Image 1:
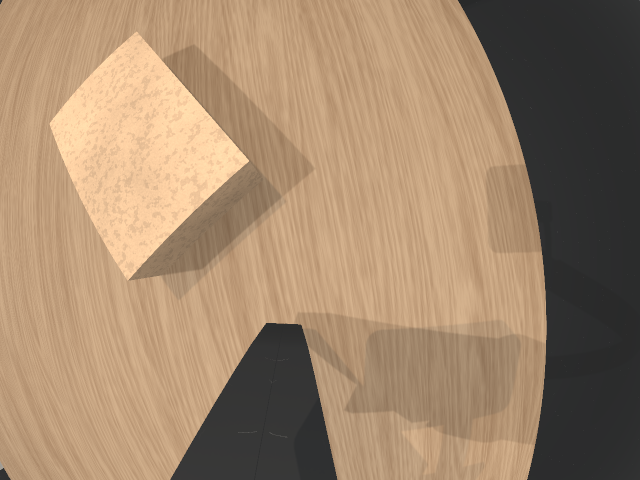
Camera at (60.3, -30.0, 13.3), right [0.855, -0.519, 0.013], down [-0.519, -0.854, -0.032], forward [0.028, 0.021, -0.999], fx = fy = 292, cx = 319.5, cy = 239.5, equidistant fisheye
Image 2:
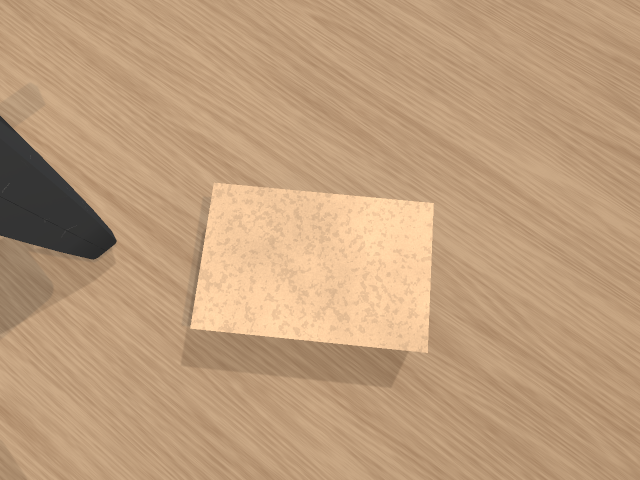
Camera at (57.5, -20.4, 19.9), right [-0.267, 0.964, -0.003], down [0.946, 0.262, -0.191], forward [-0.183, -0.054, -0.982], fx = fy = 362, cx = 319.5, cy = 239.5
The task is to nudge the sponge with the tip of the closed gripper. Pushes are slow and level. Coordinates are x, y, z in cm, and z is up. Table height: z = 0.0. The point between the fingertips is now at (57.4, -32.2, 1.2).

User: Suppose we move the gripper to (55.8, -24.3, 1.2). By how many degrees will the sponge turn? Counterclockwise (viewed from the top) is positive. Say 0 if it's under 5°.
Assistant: 0
